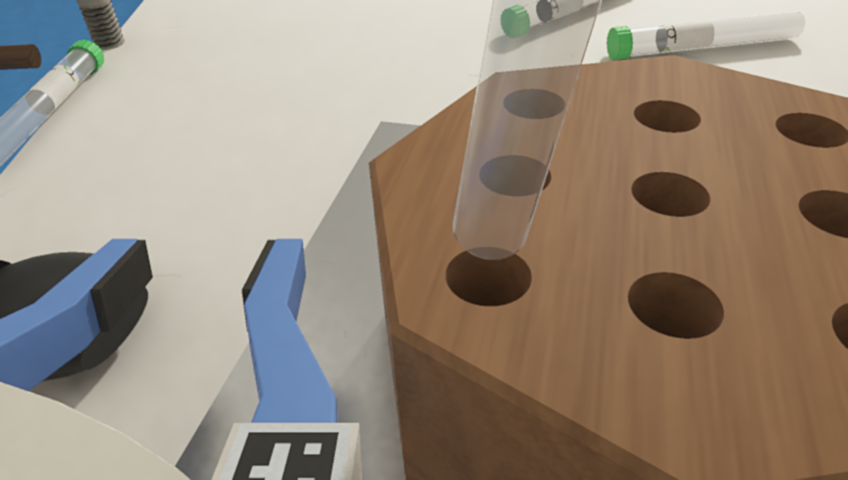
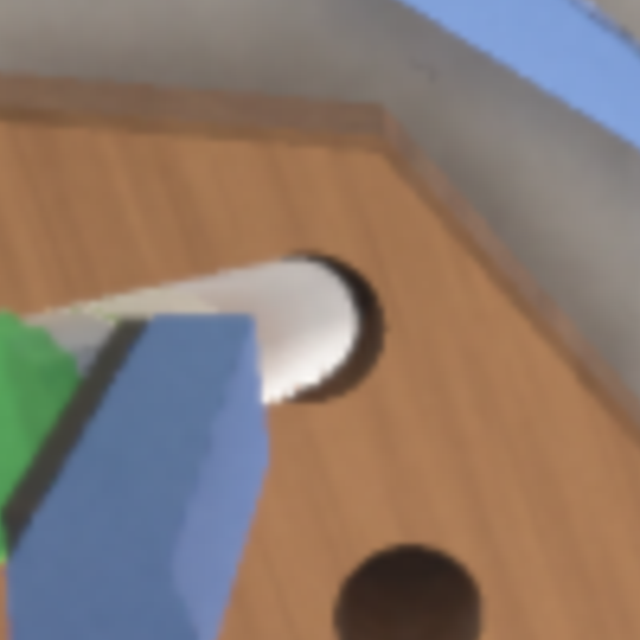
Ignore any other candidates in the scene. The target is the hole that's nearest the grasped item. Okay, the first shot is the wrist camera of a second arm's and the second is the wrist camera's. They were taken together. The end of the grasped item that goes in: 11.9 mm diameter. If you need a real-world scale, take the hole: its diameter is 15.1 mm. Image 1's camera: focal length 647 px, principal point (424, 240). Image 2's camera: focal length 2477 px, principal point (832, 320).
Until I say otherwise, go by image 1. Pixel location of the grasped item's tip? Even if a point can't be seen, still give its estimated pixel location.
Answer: (488, 233)
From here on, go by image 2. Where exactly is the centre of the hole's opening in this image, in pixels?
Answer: (308, 328)
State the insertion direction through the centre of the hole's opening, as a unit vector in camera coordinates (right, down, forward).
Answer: [-0.18, -0.15, 0.97]
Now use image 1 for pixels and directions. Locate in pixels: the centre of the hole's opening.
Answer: (488, 275)
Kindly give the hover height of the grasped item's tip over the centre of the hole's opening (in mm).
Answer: 11.9
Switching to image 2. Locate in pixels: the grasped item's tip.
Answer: (293, 321)
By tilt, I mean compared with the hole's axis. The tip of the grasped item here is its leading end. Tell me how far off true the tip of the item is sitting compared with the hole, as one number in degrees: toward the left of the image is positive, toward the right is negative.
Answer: -11°
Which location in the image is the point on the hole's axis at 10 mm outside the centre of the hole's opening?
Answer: (305, 344)
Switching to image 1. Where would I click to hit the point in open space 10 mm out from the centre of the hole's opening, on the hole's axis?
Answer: (490, 231)
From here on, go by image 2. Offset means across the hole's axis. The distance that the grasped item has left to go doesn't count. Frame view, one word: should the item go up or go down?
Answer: down
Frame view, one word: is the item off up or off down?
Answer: up
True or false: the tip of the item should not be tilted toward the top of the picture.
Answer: False
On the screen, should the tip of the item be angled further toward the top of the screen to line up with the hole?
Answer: Yes
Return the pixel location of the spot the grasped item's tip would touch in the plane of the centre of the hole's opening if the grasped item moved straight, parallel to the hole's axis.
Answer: (296, 302)
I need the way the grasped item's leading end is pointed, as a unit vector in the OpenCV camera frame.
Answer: [0.00, -0.08, 1.00]
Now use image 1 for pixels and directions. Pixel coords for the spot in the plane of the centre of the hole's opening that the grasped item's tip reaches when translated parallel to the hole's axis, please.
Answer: (486, 286)
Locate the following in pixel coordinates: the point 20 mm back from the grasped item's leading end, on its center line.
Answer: (512, 138)
